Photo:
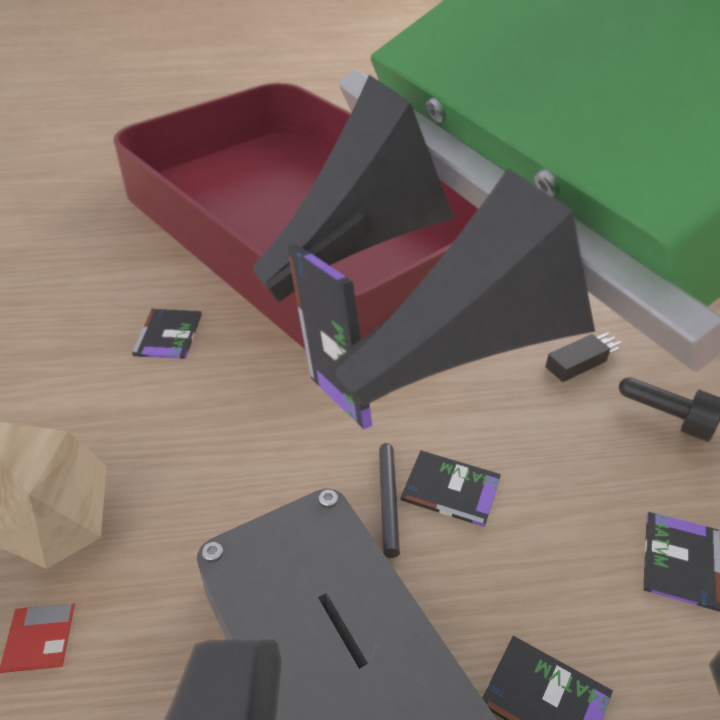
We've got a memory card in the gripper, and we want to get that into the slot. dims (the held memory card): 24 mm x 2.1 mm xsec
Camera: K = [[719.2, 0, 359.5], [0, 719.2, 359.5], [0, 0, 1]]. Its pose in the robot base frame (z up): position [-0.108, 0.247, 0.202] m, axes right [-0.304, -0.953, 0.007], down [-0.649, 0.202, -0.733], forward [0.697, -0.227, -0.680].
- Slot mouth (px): [342, 629]
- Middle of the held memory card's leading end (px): [340, 401]
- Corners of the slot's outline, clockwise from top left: [317, 597], [326, 592], [368, 663], [359, 669]
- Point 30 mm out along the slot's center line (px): [340, 574]
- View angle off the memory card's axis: 56.2°
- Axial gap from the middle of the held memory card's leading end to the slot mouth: 88.8 mm
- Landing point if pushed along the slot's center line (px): [343, 610]
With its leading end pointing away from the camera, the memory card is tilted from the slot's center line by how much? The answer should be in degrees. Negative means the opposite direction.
-12.1
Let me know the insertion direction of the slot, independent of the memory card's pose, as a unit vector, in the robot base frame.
[0.00, 0.00, -1.00]
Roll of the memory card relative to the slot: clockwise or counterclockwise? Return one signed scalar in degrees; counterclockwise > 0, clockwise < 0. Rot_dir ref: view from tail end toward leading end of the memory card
0.0
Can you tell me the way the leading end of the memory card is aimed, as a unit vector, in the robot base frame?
[-0.23, -0.06, -0.97]
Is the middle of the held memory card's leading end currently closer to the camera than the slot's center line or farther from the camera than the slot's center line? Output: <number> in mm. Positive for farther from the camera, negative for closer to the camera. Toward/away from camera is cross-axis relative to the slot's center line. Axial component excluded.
5.9
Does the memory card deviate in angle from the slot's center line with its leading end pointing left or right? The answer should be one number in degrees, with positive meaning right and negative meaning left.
6.7
